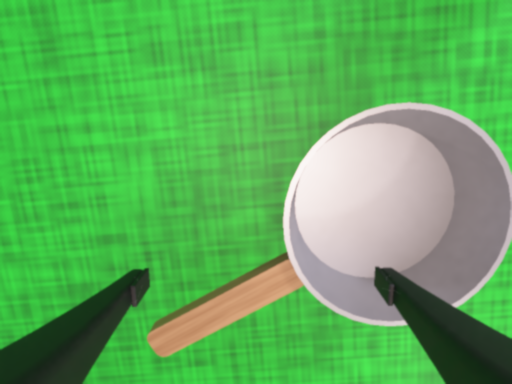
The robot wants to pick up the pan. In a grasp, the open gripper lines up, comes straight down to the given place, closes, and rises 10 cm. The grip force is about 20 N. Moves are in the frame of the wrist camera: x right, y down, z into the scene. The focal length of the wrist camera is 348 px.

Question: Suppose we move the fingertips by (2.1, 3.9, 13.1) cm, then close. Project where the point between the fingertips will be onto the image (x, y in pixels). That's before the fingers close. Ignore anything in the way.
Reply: (286, 285)

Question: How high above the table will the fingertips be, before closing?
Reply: 3.2 cm

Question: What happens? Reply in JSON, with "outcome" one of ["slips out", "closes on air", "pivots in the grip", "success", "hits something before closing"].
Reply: {"outcome": "hits something before closing"}
